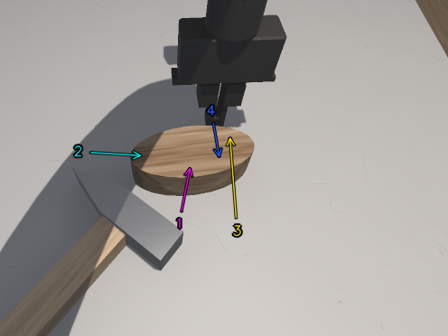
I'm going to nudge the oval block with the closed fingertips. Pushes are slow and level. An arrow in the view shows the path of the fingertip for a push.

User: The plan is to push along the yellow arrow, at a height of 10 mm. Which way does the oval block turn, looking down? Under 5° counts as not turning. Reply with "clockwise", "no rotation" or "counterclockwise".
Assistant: counterclockwise

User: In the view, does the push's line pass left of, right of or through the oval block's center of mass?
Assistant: Right of it

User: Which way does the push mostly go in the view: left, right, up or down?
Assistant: up

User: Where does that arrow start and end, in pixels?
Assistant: From [236, 218] to [230, 138]
